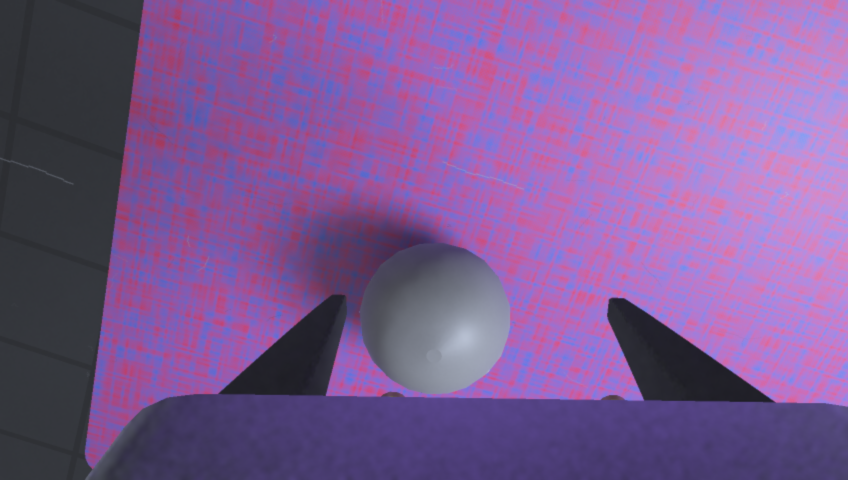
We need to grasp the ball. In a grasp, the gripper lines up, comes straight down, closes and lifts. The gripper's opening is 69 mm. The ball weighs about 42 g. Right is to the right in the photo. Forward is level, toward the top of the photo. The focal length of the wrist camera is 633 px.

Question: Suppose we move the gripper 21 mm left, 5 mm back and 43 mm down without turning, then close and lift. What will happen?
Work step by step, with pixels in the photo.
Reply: Open fingertips: (303, 260) and (510, 262)
Their height above the table: 27 mm
Way in: clear.
The fingers overlap it by 17 mm from their tips.
They only catch its edge, so the first finger pushes it aside.
Answer: A finger catches its edge, and pushes it aside.
